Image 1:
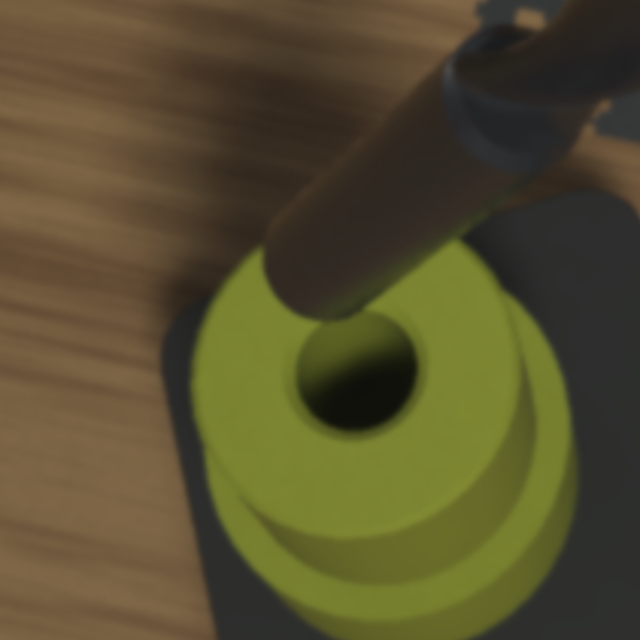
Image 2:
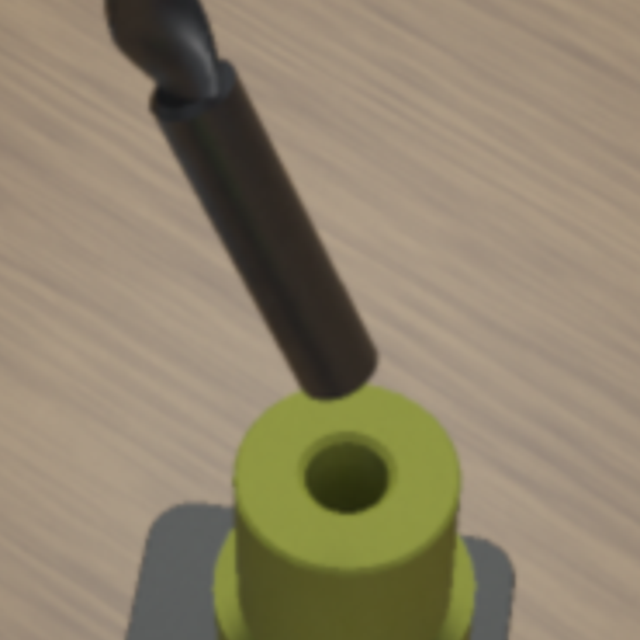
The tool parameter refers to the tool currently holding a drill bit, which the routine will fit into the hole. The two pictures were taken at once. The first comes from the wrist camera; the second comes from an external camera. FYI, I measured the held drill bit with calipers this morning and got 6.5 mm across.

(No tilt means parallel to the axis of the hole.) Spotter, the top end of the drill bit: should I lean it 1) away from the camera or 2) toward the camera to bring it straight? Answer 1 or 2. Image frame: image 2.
2

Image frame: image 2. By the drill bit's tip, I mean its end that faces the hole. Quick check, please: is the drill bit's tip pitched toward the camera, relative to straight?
Yes

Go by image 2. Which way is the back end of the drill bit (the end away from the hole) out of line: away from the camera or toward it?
Away from the camera

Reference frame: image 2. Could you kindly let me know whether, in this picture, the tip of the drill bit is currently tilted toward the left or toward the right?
The tip is tilted toward the right.

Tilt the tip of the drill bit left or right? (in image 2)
Left

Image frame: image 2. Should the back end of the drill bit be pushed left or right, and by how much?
Right, 21°

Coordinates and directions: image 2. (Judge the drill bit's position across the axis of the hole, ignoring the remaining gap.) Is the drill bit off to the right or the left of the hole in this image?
The left

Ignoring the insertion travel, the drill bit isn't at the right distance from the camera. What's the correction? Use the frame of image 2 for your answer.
Move it farther from the camera.

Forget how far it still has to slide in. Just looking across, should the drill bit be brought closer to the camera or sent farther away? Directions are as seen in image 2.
farther away
